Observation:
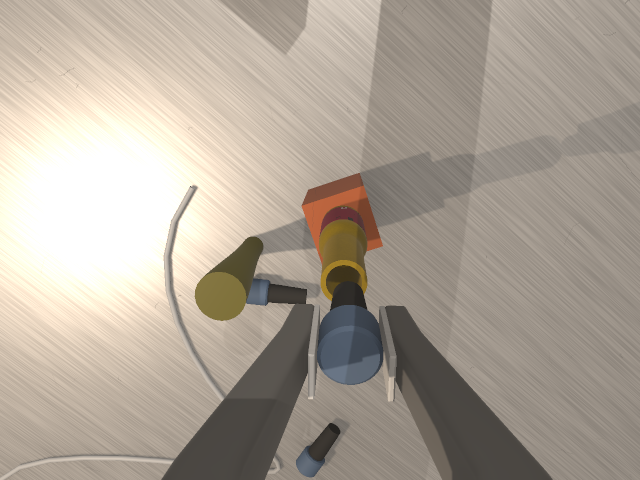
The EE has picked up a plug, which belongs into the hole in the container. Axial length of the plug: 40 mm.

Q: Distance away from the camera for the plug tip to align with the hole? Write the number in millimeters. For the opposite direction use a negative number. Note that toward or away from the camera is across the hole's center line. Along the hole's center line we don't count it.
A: 0
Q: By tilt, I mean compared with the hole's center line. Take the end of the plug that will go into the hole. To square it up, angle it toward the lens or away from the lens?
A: Away from the lens
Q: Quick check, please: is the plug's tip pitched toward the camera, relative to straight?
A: Yes
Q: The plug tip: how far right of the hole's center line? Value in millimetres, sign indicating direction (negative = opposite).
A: 1
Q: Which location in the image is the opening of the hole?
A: (343, 282)
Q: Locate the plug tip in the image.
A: (348, 295)
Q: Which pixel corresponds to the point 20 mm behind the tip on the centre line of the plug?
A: (349, 322)
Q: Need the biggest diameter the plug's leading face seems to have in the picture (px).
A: 31
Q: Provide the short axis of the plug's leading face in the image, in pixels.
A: 28
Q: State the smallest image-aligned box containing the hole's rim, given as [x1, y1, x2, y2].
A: [325, 265, 362, 299]
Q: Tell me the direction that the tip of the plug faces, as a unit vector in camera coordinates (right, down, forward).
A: [0.04, -0.29, 0.96]
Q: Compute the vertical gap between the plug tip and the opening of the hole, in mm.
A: 13
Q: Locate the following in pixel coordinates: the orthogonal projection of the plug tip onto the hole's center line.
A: (344, 295)
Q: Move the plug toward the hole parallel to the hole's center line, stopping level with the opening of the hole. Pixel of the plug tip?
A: (347, 282)
